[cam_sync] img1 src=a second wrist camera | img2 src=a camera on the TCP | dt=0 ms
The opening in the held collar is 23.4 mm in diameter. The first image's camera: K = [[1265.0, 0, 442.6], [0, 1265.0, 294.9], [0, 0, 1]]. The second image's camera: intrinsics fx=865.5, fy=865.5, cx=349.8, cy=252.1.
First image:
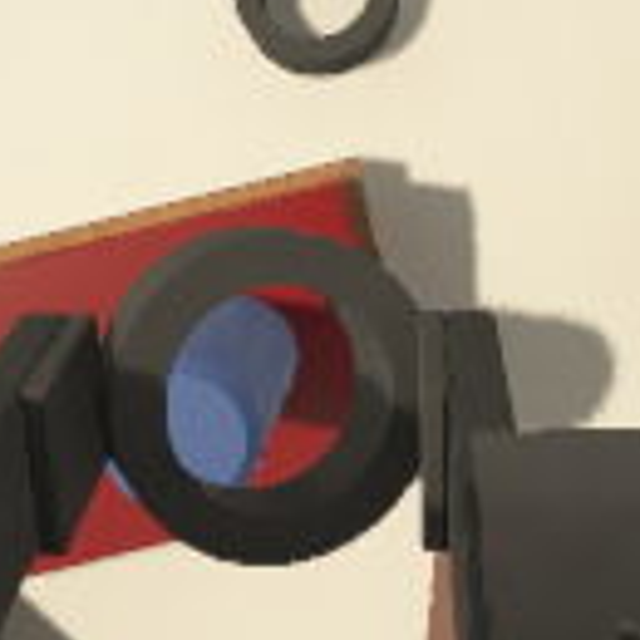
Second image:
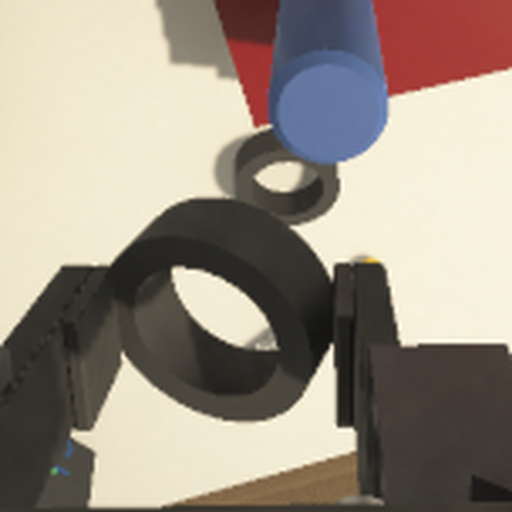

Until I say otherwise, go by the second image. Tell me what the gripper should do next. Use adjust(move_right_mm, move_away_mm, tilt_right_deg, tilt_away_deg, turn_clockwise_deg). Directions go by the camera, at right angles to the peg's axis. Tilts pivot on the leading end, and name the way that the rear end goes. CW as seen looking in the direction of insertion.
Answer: adjust(13.0, -16.5, 21, -4, 0)
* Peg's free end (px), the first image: (178,440)
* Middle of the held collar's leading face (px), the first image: (254,381)
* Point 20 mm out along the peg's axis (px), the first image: (149,483)
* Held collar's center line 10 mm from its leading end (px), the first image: (279,398)
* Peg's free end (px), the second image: (328,113)
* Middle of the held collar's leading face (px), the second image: (238,290)
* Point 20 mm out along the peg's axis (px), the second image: (329,163)
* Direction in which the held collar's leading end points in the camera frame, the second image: [0.34, -0.53, 0.78]
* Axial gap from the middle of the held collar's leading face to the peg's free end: 33.4 mm
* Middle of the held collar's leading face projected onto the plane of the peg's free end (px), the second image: (252,188)
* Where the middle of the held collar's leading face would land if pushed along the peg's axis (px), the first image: (282,328)
